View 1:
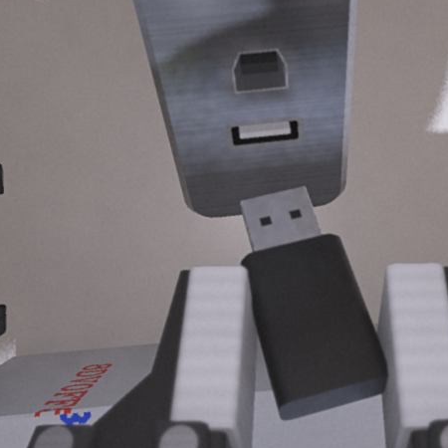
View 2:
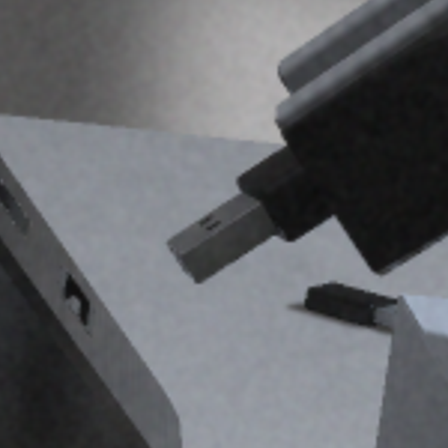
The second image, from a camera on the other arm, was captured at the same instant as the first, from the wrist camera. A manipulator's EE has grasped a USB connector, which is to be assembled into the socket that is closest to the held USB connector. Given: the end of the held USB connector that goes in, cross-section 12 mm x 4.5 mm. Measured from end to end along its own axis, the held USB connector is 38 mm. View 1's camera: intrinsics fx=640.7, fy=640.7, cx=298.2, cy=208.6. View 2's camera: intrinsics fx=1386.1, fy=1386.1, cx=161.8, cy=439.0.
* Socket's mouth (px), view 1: (265, 133)
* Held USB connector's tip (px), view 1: (273, 200)
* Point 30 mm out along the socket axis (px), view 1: (282, 265)
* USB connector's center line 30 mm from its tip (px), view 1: (320, 350)
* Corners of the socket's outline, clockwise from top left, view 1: (230, 126), (298, 119), (298, 139), (233, 145)
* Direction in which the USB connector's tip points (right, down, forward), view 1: [-0.27, -0.78, 0.57]
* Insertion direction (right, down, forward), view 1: [-0.12, -0.78, 0.61]
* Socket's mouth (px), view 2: (76, 299)
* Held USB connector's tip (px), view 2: (181, 263)
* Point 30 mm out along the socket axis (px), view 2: (277, 167)
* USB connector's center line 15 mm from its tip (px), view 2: (281, 197)
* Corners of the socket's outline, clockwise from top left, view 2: (67, 271), (89, 303), (86, 329), (62, 295)
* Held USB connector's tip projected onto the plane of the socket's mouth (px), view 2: (92, 321)
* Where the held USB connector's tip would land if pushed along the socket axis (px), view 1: (266, 145)
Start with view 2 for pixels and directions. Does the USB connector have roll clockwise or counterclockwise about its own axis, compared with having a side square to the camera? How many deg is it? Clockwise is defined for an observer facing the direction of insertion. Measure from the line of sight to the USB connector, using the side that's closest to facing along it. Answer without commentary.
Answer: Counterclockwise, 12.4 degrees
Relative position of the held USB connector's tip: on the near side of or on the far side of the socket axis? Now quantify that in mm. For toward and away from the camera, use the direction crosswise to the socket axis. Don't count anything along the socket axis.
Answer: Far side, 0.7 mm
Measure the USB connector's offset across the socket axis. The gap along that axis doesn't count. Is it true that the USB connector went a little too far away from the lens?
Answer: Yes
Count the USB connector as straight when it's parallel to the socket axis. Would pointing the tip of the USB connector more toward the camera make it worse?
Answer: Yes
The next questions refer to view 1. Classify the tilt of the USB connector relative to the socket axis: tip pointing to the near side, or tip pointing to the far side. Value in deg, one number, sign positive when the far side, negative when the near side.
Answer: -2.1
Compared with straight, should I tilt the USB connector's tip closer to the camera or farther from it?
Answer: Farther from the camera.
